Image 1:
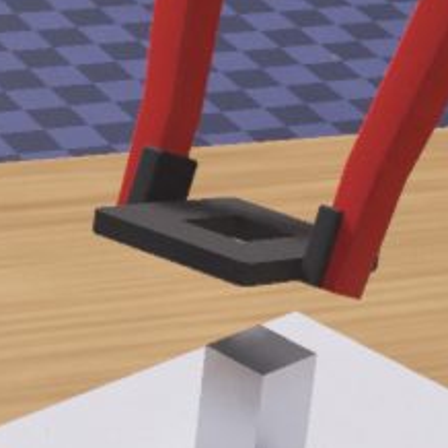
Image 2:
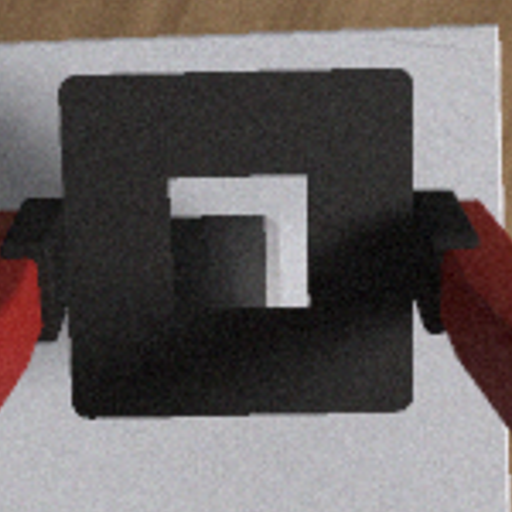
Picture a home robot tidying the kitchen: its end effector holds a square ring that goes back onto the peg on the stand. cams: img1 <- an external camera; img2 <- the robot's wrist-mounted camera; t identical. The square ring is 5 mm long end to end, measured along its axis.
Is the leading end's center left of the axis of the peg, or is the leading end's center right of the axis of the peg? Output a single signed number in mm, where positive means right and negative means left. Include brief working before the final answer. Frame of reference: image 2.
Leading end at (239, 241), peg at (209, 272)
Gap along the axis ≈ 20.2 mm
Pushed straight on, it lands at (255, 246)
Its miss has a component of 45.6 px right
Scale that way ≈ 7.01 px/mm
Offset = 45.6 / 7.01 = 6.5 mm
Final answer: +6.5

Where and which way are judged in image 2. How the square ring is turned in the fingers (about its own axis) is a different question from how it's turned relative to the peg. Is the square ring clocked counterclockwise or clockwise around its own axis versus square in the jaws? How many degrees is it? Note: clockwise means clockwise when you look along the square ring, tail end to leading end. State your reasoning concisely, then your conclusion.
Across its leading end, its midline runs from (71, 244) to (407, 237)
Square in the fingers, that would run from (71, 244) to (407, 237)
So it's rolled about 0°
Final answer: 0°

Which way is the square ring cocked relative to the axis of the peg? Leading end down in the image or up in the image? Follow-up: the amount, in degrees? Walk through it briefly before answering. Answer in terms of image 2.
Leading end at (239, 241)
10 mm back along its center line: (239, 254)
If it were straight, that would be at (229, 238)
The difference has a component of 16.0 px down in the image
At about 8.69 px/mm, that's 16.0 / 8.69 = 1.8 mm
Its tail end leans asin(1.8 / 10) = 10° that way, so its leading end points up in the image
Final answer: up, 10°

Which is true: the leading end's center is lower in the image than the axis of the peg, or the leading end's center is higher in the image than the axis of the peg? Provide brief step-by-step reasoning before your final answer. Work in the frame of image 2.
Leading end at (239, 241), peg at (209, 272)
Gap along the axis ≈ 20.2 mm
Pushed straight on, it lands at (255, 246)
Its miss has a component of 26.0 px up in the image
Scale that way ≈ 7.06 px/mm
Offset = 26.0 / 7.06 = 3.7 mm
Final answer: higher
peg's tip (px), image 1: (261, 349)
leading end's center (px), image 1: (235, 251)
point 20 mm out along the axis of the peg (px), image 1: (271, 260)
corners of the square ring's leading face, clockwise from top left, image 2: (63, 75), (407, 67), (407, 400), (78, 407)
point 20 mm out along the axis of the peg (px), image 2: (187, 270)
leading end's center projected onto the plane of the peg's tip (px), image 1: (225, 341)

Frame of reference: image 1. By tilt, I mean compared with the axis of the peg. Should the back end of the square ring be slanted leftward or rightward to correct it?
It should be slanted leftward.

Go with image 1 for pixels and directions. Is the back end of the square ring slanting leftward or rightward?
It slants rightward.
